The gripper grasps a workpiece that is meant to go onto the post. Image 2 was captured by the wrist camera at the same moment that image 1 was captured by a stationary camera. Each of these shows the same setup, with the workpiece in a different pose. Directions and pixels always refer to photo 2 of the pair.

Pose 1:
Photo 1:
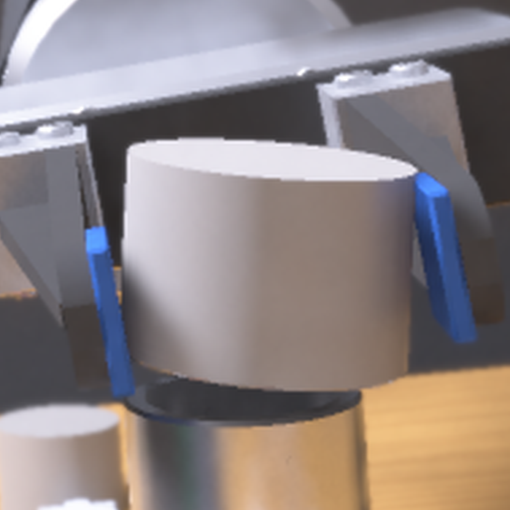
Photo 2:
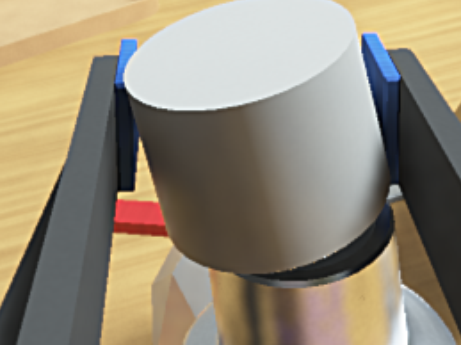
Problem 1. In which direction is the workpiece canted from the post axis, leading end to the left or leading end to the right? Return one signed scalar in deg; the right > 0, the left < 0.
7

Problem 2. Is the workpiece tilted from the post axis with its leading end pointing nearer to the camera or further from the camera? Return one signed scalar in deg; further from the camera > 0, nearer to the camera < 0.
0

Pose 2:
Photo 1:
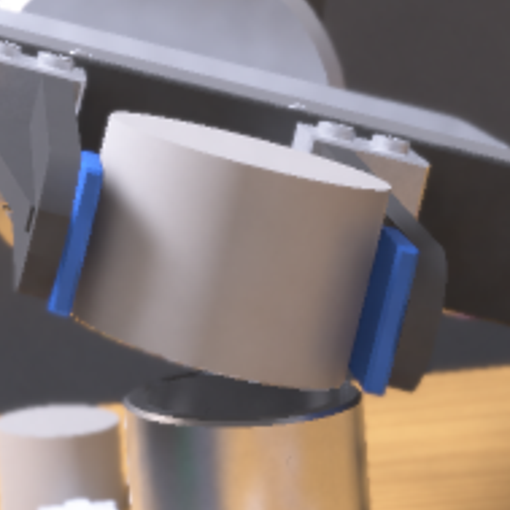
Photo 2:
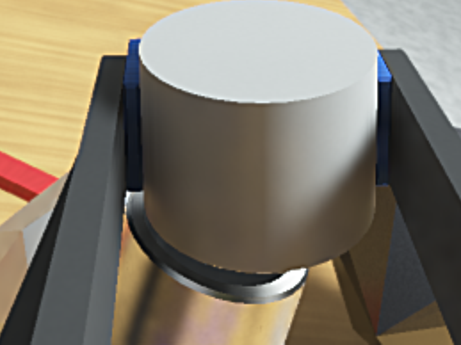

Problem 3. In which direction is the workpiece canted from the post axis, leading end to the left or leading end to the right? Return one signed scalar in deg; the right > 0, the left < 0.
17

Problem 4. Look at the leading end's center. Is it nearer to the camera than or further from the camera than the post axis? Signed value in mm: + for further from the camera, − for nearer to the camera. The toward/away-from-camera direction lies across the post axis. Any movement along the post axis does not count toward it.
1.4

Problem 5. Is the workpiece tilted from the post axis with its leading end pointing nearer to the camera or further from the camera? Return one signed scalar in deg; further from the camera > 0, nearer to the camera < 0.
5

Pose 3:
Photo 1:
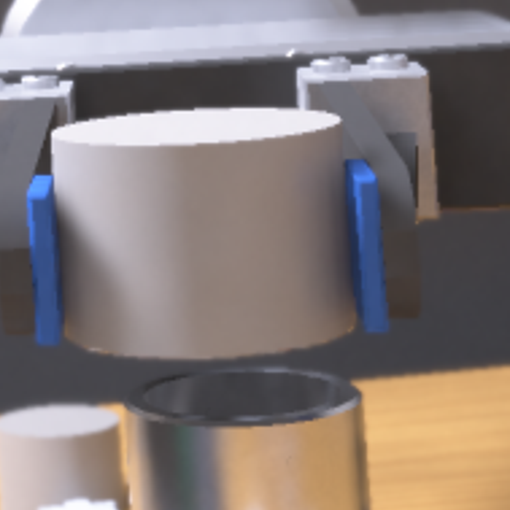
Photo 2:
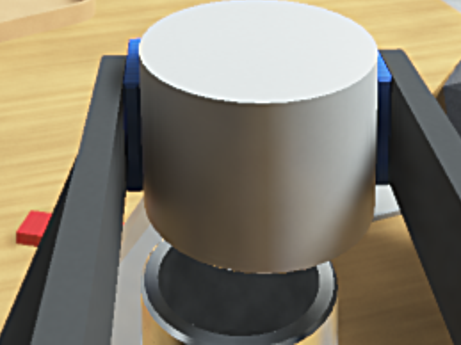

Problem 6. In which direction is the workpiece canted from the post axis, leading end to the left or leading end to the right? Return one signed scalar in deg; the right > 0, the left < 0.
0

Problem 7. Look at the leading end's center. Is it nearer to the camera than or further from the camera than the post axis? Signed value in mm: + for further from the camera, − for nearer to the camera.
4.9

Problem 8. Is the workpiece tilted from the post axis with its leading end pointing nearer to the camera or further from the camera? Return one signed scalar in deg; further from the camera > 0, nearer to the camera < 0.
0
